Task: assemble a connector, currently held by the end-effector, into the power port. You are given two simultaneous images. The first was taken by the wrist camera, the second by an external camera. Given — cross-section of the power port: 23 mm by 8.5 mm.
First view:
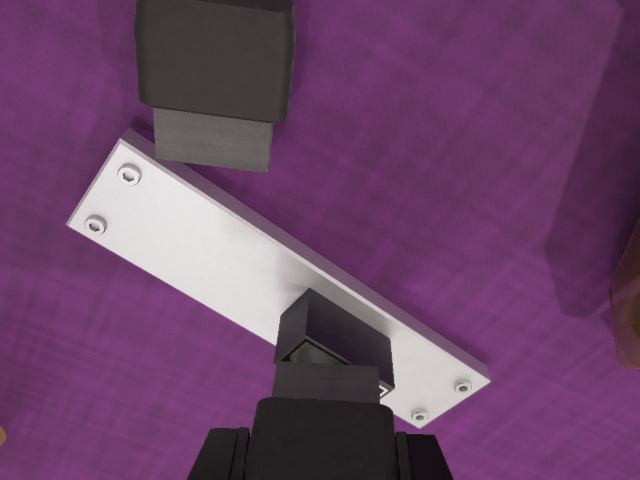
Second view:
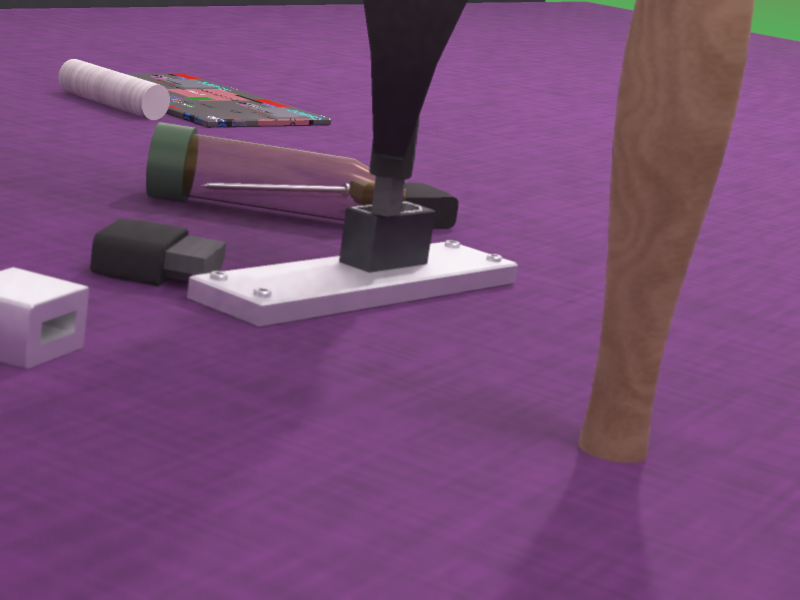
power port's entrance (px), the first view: (335, 377)
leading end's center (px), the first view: (327, 375)
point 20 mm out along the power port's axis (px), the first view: (333, 456)
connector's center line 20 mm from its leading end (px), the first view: (322, 453)
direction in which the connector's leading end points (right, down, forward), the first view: [0.07, -0.55, 0.83]
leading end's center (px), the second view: (387, 207)
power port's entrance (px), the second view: (391, 208)
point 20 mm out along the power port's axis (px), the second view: (401, 141)
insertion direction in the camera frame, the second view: [-0.14, 0.96, 0.26]
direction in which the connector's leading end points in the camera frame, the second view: [-0.12, 0.95, 0.28]
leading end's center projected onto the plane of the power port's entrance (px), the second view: (387, 209)
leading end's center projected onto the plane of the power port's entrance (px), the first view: (327, 373)

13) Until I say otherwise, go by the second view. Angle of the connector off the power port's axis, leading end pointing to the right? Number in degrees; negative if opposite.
+1

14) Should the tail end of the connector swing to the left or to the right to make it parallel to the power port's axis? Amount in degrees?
right, 1 degree

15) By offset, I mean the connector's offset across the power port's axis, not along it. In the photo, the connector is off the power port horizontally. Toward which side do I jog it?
The right side

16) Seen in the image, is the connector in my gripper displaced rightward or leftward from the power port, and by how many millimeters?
Leftward, 1.2 mm

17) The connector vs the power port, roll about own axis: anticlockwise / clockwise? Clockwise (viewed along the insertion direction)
anticlockwise

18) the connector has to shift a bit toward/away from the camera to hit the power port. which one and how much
away, 1.7 mm

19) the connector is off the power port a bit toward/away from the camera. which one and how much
toward, 1.7 mm

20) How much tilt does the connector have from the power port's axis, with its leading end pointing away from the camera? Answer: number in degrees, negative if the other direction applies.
+1

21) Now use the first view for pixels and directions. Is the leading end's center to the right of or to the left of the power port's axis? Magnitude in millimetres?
left, 1.7 mm

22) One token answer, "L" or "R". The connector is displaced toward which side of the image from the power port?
L
